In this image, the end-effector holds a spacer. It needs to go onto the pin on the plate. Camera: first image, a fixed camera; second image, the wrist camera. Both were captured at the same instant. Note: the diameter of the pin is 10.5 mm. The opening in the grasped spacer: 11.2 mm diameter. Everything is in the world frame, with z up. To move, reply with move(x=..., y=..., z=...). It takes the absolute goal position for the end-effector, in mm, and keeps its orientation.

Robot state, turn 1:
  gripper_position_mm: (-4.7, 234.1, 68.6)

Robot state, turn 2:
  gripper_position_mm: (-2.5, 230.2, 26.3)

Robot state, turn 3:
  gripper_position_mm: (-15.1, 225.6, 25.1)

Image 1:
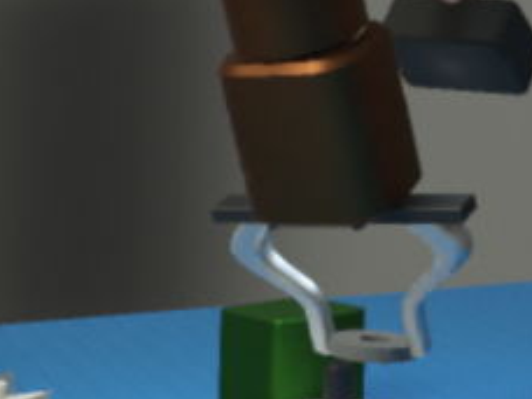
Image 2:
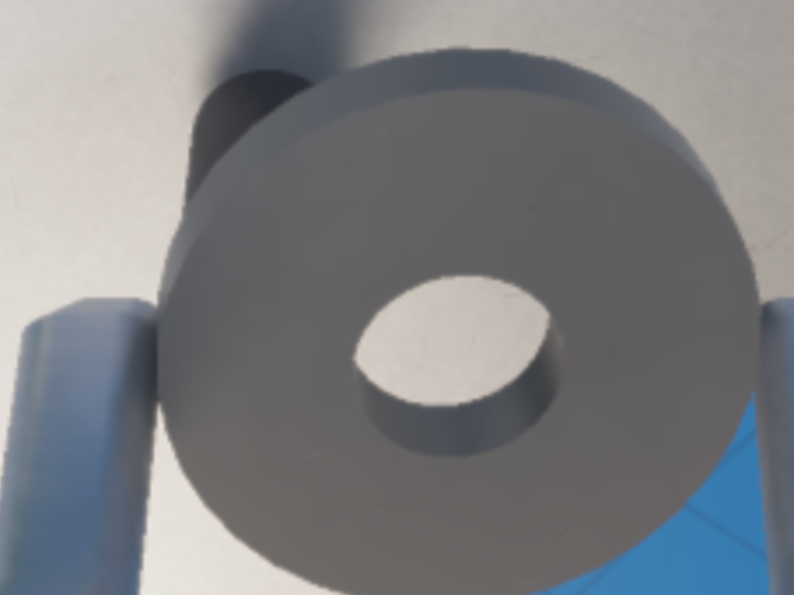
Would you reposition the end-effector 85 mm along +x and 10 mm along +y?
move(x=69.9, y=235.6, z=25.1)
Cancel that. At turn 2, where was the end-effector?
(-2.5, 230.2, 26.3)
